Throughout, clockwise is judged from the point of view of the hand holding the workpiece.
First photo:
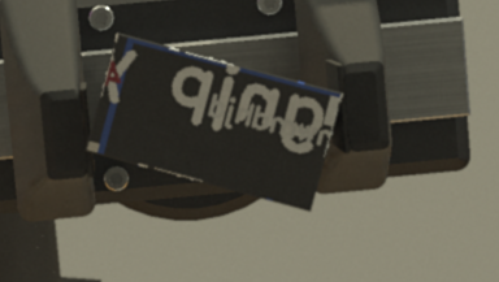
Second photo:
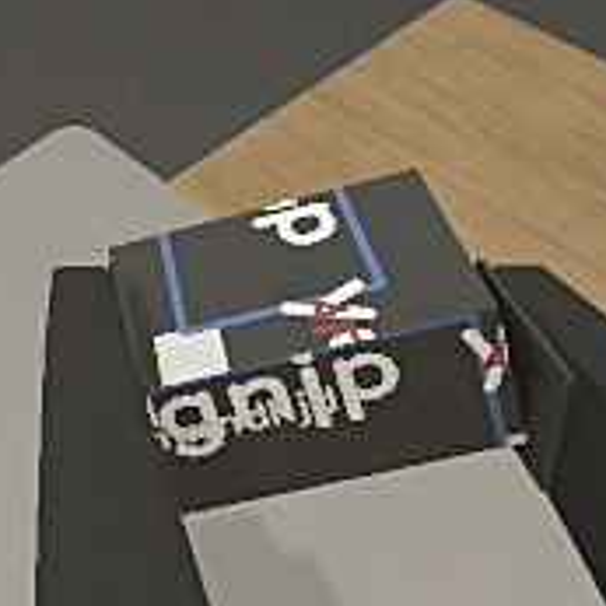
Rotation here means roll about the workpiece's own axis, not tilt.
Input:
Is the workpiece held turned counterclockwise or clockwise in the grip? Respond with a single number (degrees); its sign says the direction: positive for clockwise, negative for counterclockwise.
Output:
-20.4
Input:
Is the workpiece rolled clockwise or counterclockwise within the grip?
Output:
counterclockwise
